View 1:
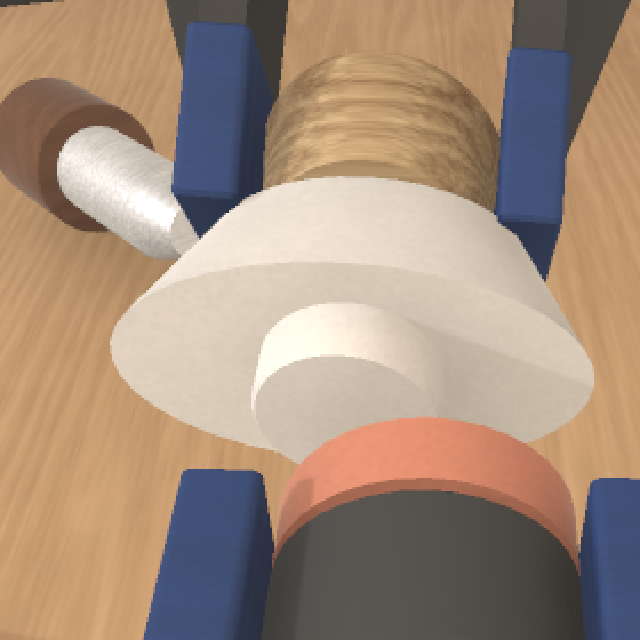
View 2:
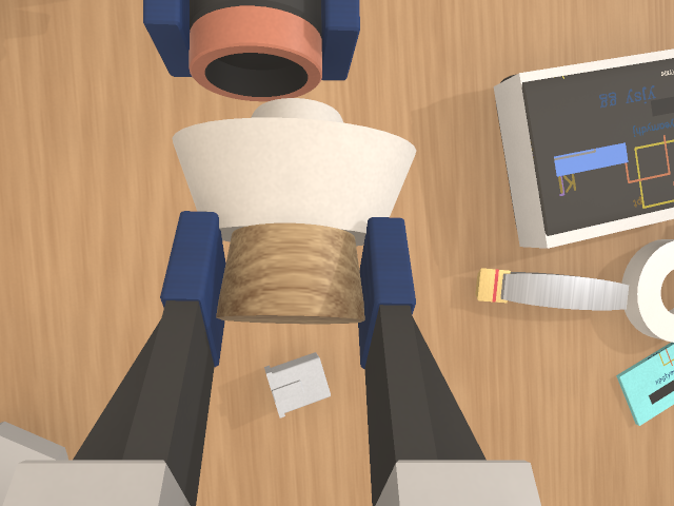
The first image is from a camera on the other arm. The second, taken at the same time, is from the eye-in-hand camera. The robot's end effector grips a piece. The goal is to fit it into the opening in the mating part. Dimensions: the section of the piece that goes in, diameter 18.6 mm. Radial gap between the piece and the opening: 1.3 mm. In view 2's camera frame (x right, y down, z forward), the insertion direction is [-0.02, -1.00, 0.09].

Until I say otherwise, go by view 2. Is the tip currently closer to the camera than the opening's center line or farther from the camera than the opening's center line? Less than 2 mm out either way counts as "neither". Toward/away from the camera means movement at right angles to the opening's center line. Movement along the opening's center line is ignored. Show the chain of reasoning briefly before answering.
View 2: tip at (297, 119), opening at (257, 77)
View 1: tip at (346, 420), opening at (428, 521)
Let g be the gap along the axis, d the offset away from view 2's camera, and s the offset to the right in view 2
s ≈ 8.2 mm
In view 2 it looks 7.6 mm out along the axis: 0.91 g + 0.41 d - 0.02 s = 7.6
In view 1 it looks 9.4 mm out along the axis: 0.75 g - 0.66 d - 0.02 s = 9.4
Solving: g = 10.0 mm, d = -3.2 mm
=> Closer
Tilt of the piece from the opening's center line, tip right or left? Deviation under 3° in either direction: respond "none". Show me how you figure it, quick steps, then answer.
Tip at (297, 119)
30 mm back along its center line: (293, 265)
If it were straight, that would be at (299, 267)
The difference has a component of 6.6 px left
At about 5.17 px/mm, that's 6.6 / 5.17 = 1.3 mm
Its back end leans asin(1.3 / 30) = 2° that way, so its tip points right
=> none
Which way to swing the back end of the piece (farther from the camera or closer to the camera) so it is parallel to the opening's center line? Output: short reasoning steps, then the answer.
If it were straight, the piece would be seen about 70° from end-on
It's seen about 65° from end-on
Its back end leans 70 - 65 = 5° closer to the camera, so its tip points farther from the camera
=> Farther
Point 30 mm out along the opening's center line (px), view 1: (435, 318)
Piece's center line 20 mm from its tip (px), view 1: (366, 280)
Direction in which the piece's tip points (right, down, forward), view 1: [-0.04, 0.82, -0.58]
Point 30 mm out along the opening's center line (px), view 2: (257, 219)
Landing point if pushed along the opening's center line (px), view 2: (297, 71)
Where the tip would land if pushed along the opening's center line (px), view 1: (338, 496)
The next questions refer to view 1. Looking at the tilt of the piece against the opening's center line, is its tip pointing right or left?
Left
